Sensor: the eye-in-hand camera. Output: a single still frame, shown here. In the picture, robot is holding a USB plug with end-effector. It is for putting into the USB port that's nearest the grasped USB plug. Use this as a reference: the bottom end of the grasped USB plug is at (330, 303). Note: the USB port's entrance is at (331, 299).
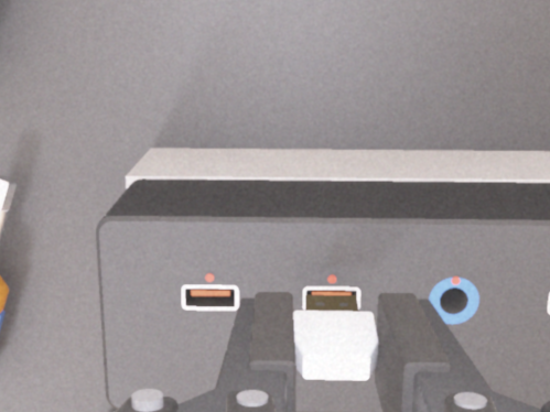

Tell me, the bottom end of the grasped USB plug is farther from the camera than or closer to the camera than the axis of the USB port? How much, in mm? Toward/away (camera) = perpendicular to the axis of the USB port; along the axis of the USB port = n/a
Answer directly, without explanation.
closer, 2.1 mm
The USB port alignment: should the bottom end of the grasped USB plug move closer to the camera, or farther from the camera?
farther
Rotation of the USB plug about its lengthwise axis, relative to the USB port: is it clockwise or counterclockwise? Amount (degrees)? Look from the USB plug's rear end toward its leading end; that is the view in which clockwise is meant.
0°
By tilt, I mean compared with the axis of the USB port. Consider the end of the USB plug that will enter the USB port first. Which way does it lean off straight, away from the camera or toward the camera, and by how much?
Toward the camera, 3°
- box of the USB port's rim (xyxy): [305, 289, 357, 309]
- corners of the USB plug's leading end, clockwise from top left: (305, 294), (356, 295), (356, 312), (304, 311)
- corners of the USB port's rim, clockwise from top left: (306, 289), (357, 290), (356, 309), (305, 308)
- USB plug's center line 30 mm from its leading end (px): (335, 363)
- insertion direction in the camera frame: [0.03, -0.32, 0.95]
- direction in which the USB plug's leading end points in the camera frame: [0.05, -0.37, 0.93]
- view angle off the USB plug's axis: 24°
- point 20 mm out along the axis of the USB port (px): (335, 330)
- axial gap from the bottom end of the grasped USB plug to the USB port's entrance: 8.4 mm
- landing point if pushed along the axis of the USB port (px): (329, 291)
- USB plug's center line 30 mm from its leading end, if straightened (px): (337, 355)
